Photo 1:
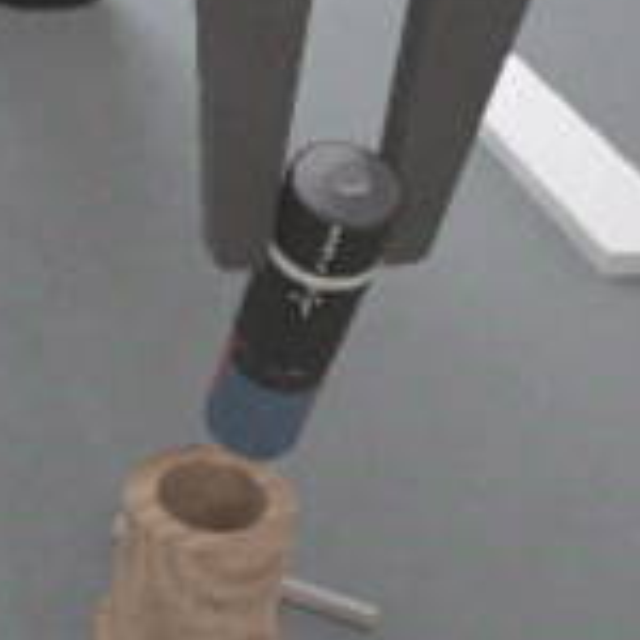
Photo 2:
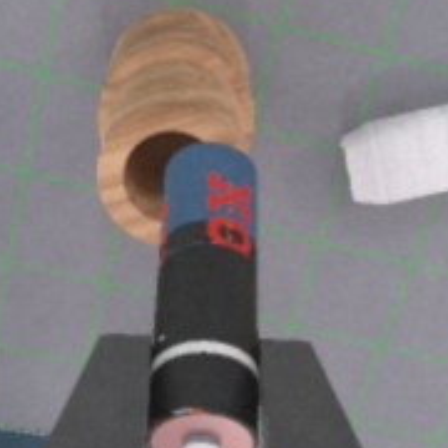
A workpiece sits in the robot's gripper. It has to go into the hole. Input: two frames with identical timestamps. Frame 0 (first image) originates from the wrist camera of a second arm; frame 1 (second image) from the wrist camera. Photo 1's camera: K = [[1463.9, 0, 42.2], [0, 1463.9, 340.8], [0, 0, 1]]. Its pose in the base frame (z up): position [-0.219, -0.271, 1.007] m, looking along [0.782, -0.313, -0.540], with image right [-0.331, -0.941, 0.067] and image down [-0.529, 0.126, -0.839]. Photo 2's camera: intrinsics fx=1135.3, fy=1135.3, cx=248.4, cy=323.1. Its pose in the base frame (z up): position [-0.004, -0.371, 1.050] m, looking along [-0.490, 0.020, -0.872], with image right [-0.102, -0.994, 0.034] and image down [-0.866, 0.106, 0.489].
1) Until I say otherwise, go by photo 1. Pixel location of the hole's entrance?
x=211, y=496
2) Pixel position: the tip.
x=251, y=420
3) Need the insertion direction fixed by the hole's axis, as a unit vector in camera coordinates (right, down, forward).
[-0.07, 0.84, 0.54]
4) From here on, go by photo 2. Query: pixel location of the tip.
x=211, y=175
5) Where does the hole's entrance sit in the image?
x=172, y=178
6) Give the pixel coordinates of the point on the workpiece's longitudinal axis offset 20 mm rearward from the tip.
x=208, y=270
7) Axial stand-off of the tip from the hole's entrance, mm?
9.7 mm
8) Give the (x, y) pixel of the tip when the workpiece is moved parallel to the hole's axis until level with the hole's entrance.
x=211, y=153
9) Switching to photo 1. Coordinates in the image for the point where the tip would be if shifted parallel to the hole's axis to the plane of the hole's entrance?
x=242, y=473
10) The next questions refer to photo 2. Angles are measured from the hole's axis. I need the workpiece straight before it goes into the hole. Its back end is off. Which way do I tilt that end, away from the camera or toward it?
Toward the camera.
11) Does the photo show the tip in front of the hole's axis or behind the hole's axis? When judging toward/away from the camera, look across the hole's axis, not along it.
In front
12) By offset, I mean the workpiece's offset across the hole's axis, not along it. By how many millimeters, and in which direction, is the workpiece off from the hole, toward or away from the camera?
4.6 mm toward the camera
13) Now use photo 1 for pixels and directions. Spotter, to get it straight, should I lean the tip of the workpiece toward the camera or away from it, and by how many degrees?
Toward the camera, 19°
